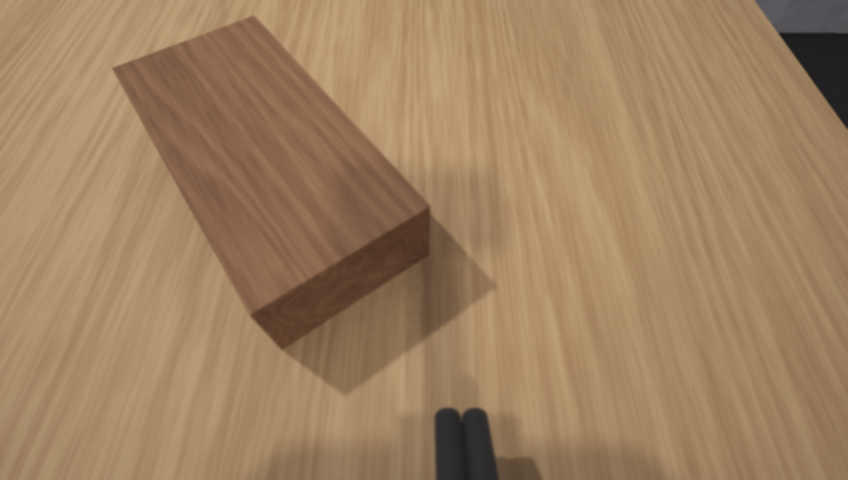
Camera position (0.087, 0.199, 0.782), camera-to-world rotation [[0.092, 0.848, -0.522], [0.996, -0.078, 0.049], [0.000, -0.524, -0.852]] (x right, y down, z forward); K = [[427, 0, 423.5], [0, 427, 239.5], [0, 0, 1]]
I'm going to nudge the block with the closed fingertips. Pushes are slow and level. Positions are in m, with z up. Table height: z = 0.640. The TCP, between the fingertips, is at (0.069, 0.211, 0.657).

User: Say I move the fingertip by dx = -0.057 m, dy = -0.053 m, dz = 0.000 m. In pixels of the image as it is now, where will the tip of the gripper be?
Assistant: (281, 255)

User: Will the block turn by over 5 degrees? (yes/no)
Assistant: yes

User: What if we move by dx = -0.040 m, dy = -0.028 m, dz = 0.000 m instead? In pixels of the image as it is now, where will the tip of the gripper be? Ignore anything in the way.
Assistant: (356, 295)

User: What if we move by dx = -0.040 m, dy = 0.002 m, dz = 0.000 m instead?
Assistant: (450, 286)
